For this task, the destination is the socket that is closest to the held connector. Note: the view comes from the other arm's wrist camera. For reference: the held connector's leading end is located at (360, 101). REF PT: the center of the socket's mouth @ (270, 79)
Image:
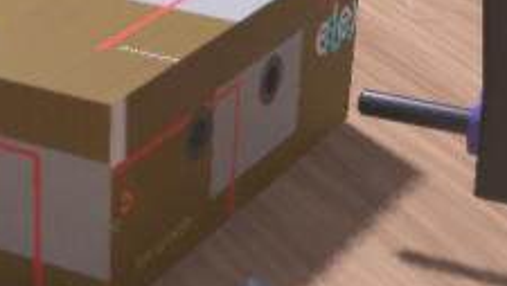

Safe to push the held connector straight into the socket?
Yes. It's lined up and straight, so push it straight in.
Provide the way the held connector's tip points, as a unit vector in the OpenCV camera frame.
[-0.87, -0.23, 0.44]
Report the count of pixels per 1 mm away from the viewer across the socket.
2.5
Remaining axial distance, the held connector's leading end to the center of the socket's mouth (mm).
15 mm
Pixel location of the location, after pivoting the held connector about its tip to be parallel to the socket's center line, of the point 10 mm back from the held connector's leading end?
(423, 115)
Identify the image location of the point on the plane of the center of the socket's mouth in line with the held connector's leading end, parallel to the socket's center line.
(270, 81)
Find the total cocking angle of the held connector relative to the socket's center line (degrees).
2
